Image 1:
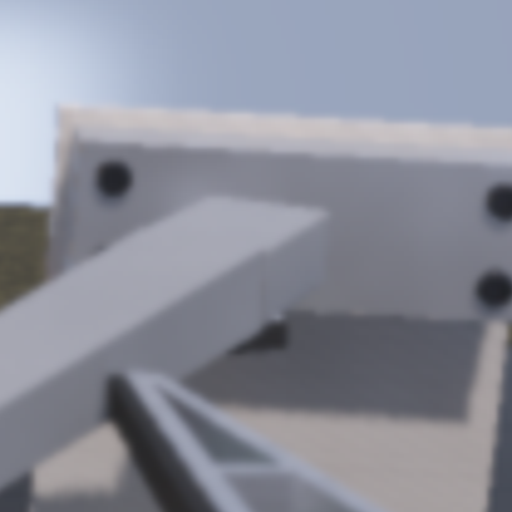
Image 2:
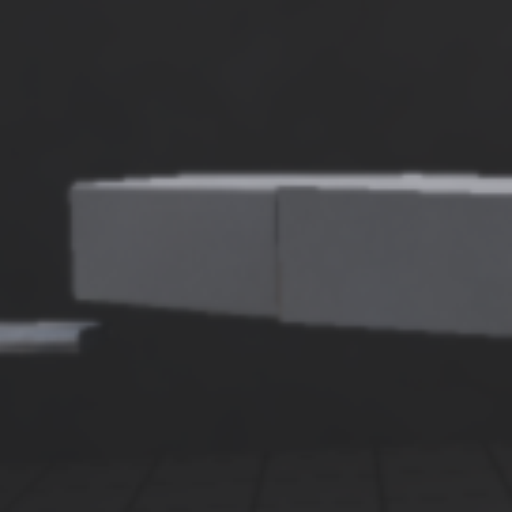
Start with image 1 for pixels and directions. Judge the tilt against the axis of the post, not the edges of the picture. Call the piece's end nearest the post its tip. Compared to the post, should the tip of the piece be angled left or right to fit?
Left.
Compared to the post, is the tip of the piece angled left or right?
Right.
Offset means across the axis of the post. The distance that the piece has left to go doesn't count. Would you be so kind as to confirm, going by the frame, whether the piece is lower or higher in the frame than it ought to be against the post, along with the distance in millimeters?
Higher, 8.5 mm
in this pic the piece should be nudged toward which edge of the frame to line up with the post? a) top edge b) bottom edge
b
